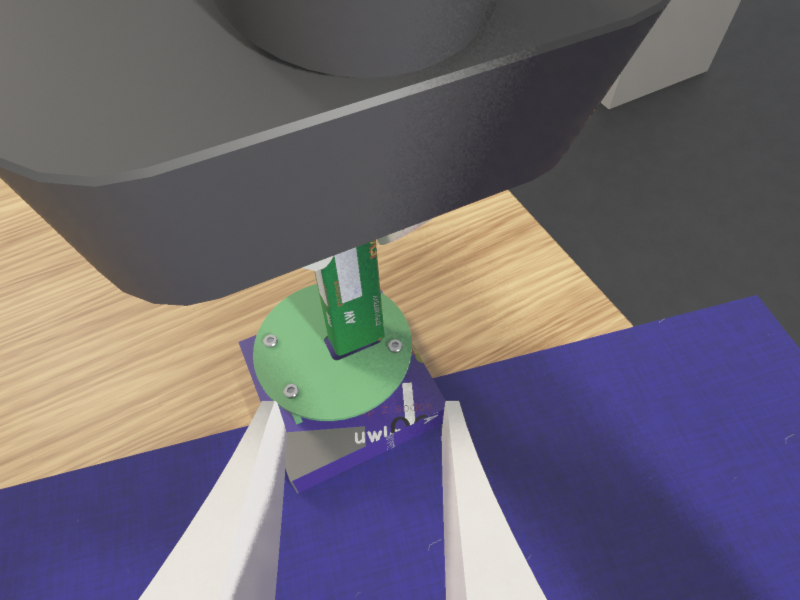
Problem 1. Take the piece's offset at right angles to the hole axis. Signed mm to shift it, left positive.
2 mm

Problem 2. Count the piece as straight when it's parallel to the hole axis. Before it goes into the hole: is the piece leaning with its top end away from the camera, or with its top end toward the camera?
away

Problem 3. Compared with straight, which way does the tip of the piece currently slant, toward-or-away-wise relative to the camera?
Toward the camera
